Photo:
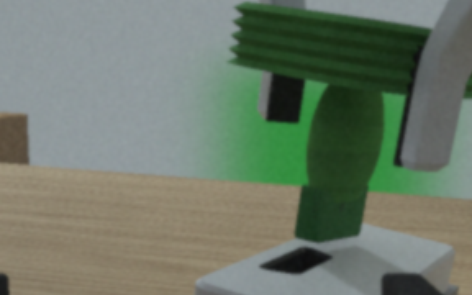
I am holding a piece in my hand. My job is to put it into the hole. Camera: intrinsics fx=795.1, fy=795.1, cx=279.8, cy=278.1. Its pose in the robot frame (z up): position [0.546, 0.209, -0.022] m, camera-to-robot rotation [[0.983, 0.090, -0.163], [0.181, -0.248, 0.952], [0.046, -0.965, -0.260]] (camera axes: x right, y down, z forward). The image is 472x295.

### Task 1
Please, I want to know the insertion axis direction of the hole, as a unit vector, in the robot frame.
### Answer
[-0.11, 0.03, -0.99]

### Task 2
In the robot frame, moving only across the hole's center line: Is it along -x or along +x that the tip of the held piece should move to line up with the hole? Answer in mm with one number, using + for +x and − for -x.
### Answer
-4.5

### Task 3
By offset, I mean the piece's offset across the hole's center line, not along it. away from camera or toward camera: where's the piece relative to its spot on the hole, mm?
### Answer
away from camera, 15.9 mm

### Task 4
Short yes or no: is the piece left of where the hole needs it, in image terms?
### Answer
No

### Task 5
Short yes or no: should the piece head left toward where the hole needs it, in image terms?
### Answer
Yes

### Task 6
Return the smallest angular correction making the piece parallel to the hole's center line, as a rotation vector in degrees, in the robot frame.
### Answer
[0, 0, 0]

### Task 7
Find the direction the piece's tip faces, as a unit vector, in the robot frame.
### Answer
[-0.11, 0.03, -0.99]

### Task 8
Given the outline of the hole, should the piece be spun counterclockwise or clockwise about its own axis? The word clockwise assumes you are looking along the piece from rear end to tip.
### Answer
Counterclockwise

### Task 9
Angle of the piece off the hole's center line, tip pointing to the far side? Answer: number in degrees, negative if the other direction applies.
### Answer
0.0

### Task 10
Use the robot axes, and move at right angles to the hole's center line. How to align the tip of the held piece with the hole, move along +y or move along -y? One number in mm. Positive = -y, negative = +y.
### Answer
16.4
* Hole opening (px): (299,260)
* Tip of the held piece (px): (330,236)
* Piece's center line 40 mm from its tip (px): (358,65)
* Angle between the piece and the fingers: 0.0 degrees
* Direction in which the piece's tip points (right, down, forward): [-0.14, 0.94, 0.30]
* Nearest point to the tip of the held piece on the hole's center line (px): (301,249)
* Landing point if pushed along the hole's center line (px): (328,246)
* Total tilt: 0.0 degrees
